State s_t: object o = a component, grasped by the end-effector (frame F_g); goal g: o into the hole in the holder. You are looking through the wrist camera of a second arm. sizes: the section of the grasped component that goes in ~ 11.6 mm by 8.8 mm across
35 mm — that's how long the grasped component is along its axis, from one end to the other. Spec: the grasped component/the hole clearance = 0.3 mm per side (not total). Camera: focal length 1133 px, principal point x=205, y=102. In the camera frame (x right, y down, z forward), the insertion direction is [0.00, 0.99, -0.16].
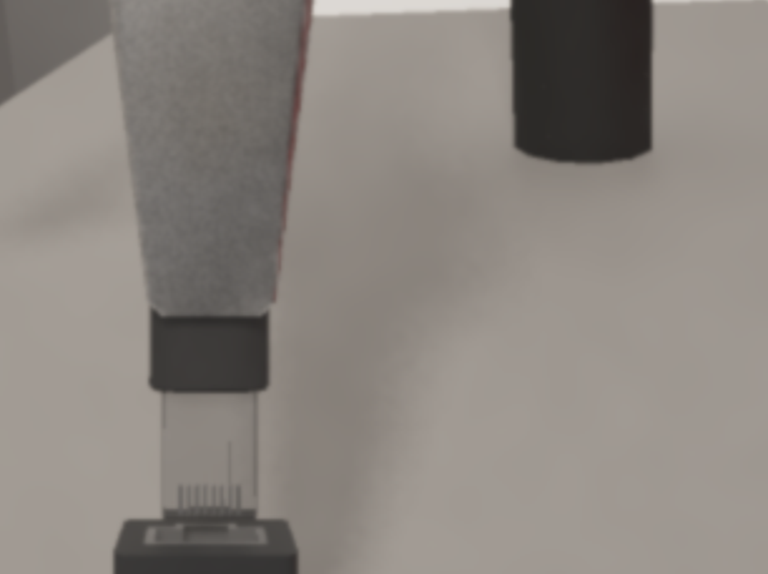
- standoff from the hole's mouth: 1.6 mm
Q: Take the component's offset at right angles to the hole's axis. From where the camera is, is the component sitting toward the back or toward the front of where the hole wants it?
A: back
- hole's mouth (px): x=205, y=535
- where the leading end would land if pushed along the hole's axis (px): x=209, y=527
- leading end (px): x=209, y=514
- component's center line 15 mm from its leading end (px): x=209, y=388
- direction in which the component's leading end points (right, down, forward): [0.00, 0.99, -0.16]
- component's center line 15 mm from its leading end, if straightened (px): x=209, y=388
